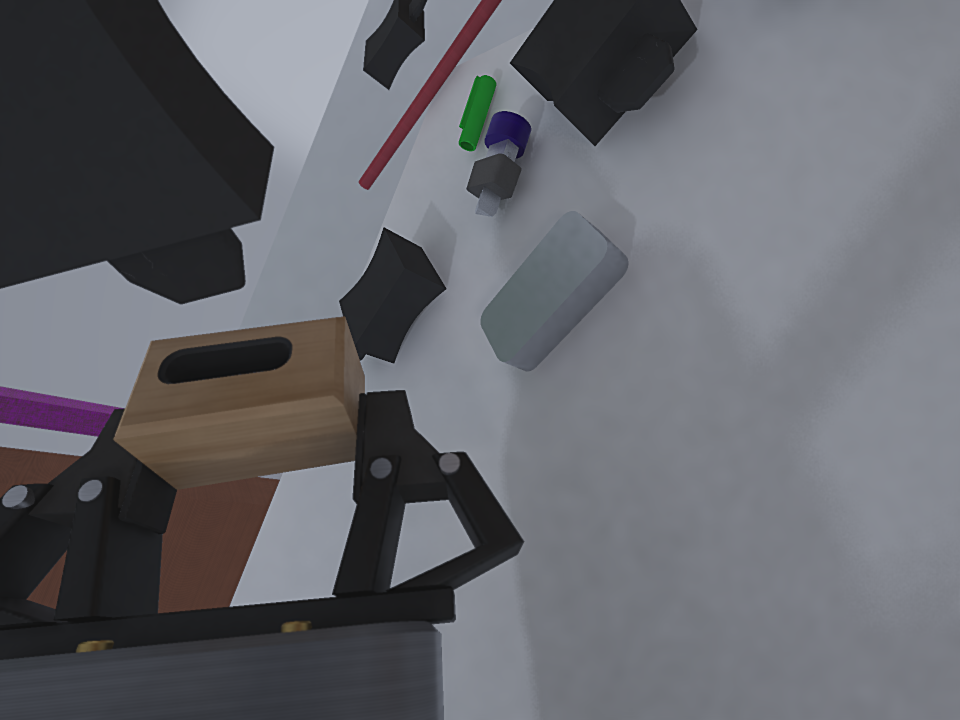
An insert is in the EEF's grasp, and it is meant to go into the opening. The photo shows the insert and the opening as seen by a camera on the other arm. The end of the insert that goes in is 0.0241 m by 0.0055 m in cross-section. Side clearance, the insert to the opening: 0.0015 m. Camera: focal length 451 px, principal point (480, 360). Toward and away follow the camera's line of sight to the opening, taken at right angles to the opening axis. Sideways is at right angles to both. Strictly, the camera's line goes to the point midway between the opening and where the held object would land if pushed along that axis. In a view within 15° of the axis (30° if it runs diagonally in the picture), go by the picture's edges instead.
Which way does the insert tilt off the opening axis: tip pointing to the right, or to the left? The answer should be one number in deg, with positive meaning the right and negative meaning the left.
+8.5
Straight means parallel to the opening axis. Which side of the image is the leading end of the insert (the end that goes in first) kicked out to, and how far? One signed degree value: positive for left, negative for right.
-8.5°
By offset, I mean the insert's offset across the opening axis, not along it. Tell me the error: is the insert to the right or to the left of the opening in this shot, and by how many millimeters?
To the right, 5 millimeters
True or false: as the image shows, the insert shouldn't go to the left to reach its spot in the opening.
False
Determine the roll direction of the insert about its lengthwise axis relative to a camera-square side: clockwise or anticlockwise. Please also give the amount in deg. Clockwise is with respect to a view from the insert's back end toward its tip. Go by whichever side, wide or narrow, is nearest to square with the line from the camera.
Clockwise, 33.0 degrees
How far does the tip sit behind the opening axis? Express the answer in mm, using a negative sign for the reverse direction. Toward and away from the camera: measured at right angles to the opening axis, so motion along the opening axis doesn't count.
+9
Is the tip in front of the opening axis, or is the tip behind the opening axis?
Behind
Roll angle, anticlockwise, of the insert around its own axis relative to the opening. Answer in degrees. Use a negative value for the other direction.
+0.7
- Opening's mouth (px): (226, 359)
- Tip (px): (212, 291)
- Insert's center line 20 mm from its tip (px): (145, 215)
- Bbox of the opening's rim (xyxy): [162, 339, 287, 380]
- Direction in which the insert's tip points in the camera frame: [0.16, 0.59, 0.79]
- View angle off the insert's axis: 59.0 degrees
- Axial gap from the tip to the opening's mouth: 12 mm
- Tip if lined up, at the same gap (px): (202, 324)
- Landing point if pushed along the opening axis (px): (234, 327)
